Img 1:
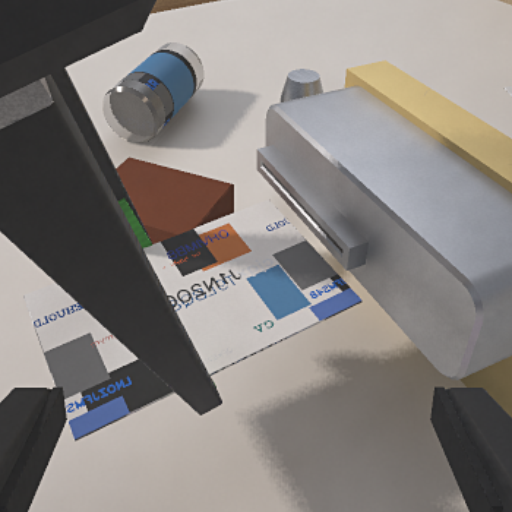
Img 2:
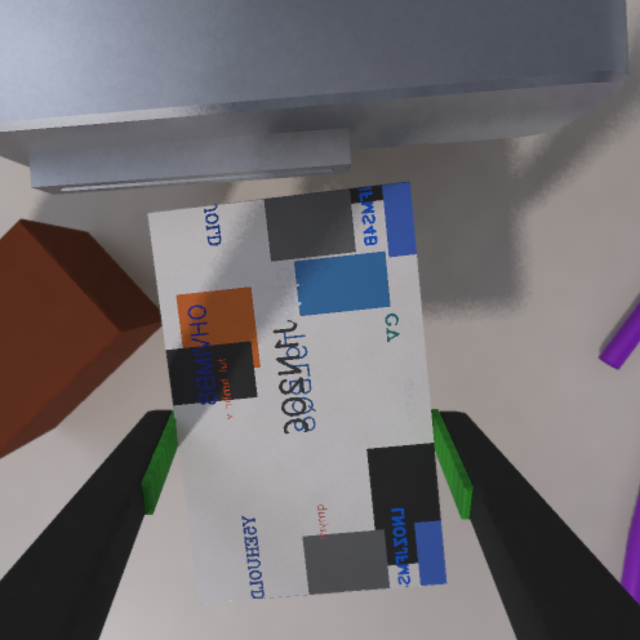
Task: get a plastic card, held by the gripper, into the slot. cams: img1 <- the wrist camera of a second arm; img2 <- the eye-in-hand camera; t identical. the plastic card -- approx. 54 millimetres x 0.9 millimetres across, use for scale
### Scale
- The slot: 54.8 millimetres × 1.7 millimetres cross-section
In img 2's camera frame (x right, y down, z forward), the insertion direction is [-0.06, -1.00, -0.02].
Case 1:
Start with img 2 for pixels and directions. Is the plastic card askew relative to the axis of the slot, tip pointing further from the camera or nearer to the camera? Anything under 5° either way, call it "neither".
neither

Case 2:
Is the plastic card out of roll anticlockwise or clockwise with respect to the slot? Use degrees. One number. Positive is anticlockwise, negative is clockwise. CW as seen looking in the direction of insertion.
-2

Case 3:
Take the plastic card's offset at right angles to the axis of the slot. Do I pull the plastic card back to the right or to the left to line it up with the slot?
left
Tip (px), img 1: (311, 245)
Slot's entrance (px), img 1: (297, 204)
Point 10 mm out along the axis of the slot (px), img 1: (271, 212)
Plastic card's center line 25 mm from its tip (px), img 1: (242, 275)
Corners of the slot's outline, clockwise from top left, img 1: (262, 163), (340, 249), (340, 253), (262, 167)
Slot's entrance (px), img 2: (192, 180)
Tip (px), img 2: (277, 197)
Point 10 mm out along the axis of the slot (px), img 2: (195, 230)
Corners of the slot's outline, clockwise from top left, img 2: (61, 188), (327, 169), (327, 171), (65, 190)
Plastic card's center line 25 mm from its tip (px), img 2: (290, 317)
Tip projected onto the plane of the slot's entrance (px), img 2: (276, 178)
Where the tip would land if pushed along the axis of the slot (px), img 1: (321, 242)
